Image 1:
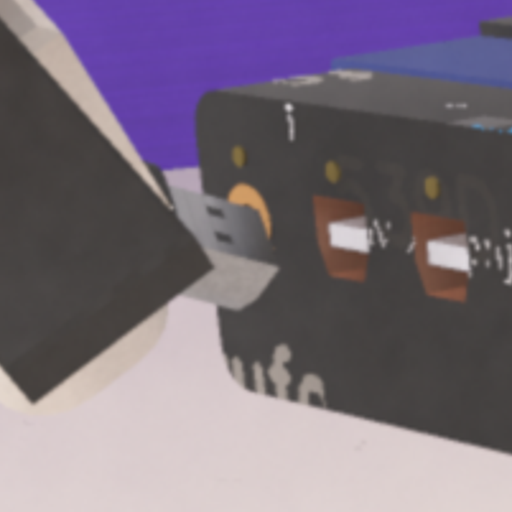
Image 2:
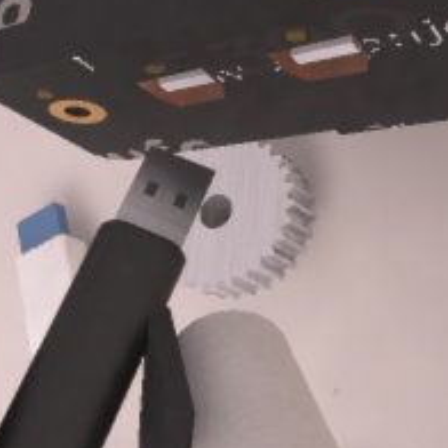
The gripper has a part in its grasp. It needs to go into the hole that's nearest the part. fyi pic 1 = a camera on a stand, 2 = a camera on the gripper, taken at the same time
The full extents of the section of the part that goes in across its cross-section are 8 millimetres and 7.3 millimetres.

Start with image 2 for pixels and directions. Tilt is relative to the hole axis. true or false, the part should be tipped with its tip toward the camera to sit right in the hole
true
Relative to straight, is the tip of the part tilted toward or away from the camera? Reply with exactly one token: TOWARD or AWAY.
AWAY
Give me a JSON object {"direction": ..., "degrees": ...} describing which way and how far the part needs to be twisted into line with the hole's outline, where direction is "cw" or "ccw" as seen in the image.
{"direction": "ccw", "degrees": 39}
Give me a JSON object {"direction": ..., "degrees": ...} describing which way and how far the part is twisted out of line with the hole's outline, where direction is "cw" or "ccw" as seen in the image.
{"direction": "cw", "degrees": 39}
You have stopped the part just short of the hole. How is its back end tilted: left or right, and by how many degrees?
Left, 15°
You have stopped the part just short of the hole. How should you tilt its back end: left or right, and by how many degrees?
Right, 15°
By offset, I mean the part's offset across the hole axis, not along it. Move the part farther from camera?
No
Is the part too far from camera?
Yes
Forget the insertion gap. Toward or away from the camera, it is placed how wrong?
Too far away from the camera
